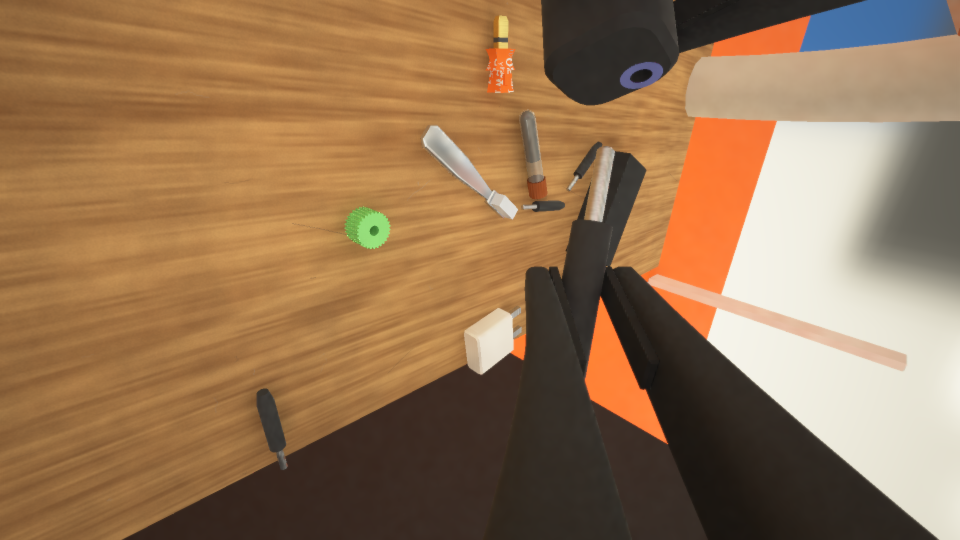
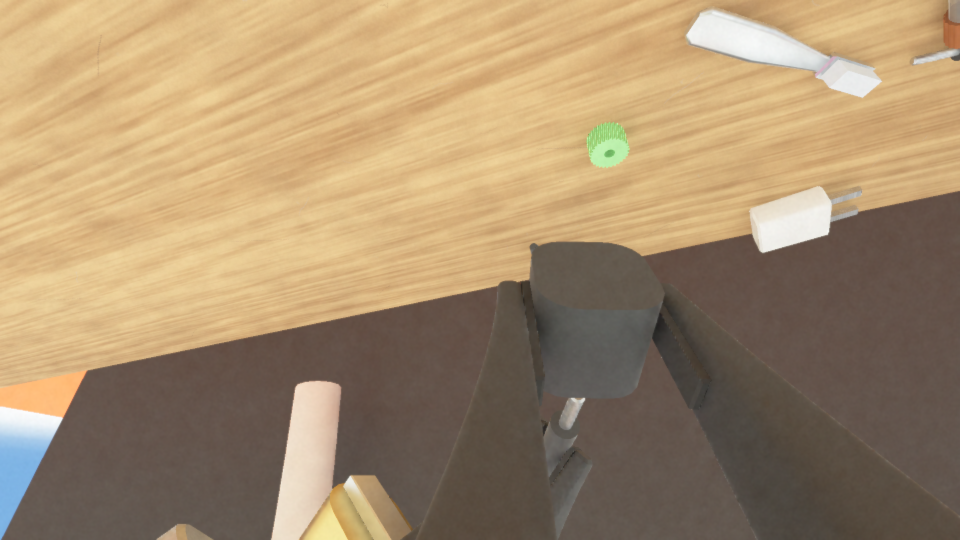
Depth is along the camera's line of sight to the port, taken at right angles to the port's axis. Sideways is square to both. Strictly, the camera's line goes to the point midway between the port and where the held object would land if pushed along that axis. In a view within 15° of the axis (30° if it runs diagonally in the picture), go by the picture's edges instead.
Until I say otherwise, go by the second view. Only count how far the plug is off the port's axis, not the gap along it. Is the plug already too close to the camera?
No

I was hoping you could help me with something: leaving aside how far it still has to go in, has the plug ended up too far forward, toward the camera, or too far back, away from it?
back

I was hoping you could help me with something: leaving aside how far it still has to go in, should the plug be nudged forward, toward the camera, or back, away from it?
forward

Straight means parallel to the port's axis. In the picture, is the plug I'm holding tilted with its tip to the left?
No

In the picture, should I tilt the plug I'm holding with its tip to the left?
Yes

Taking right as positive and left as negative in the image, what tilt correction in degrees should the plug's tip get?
-7°

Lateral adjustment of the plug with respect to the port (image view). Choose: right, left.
Right

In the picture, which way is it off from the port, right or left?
left

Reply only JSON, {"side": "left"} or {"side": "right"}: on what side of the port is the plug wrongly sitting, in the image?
{"side": "left"}

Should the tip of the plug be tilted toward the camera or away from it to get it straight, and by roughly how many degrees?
Away from the camera, 12°

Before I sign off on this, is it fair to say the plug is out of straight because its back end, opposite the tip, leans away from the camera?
Yes
